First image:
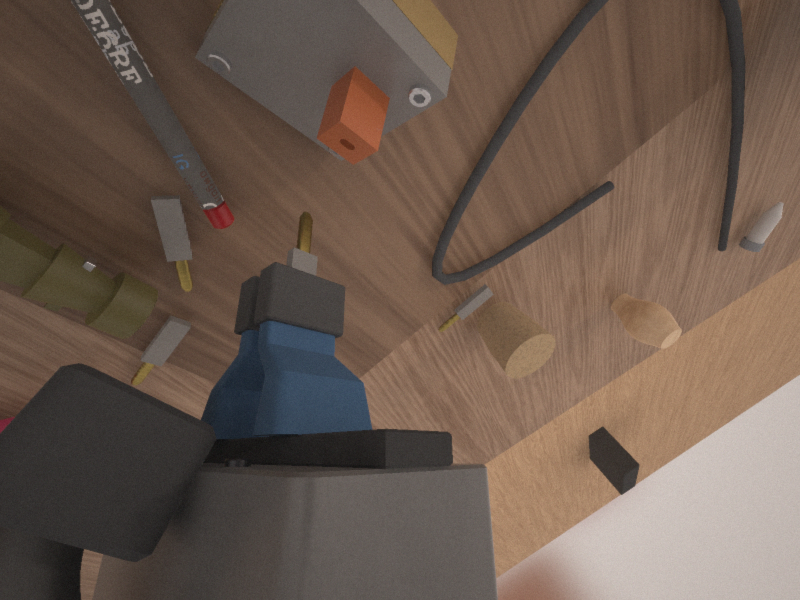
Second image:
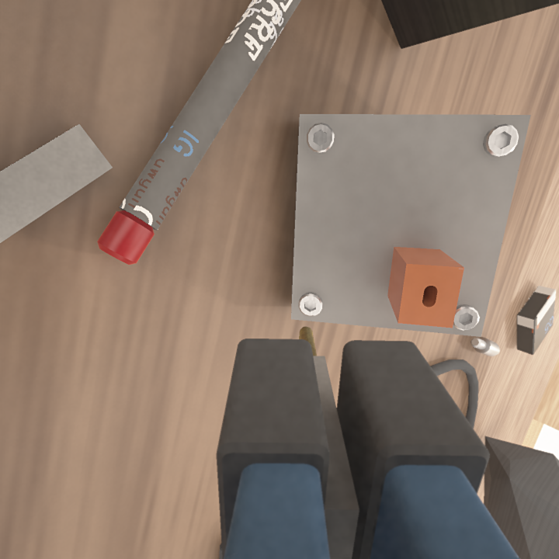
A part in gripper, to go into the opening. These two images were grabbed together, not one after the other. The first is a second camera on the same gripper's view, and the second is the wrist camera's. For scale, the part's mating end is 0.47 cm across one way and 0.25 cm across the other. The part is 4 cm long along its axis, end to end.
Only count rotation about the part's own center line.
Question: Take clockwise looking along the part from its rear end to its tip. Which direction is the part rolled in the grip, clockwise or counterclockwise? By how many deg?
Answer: 0°
